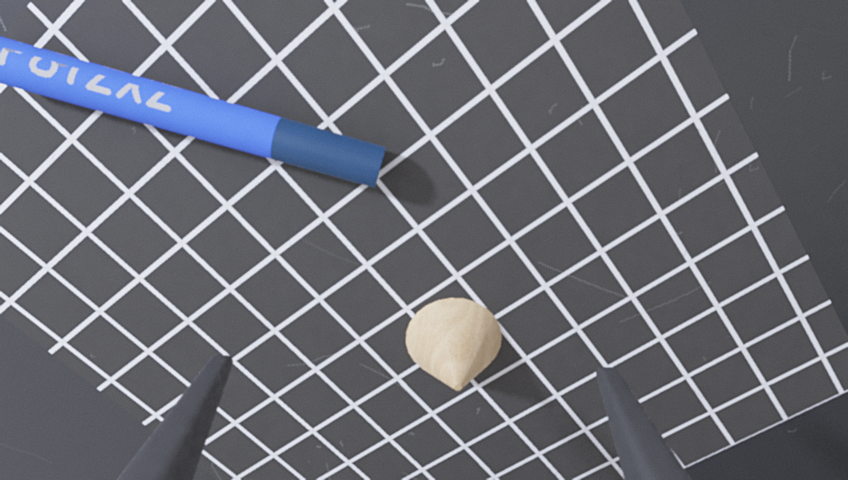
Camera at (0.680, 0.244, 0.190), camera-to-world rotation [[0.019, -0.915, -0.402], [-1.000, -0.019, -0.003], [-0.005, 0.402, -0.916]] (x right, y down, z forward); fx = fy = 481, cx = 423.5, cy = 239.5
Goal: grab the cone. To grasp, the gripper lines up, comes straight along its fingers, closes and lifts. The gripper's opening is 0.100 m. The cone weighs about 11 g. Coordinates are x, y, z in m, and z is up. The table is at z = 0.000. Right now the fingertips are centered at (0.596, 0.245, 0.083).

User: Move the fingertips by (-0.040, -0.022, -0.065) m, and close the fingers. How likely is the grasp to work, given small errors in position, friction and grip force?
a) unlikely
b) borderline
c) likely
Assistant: a
